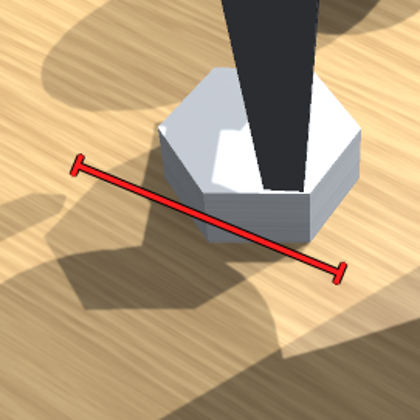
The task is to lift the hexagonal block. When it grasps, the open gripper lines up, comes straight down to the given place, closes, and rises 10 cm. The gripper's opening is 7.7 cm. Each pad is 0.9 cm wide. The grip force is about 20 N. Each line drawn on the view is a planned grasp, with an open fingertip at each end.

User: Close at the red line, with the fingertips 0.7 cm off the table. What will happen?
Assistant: A finger catches its edge, and pushes it aside.
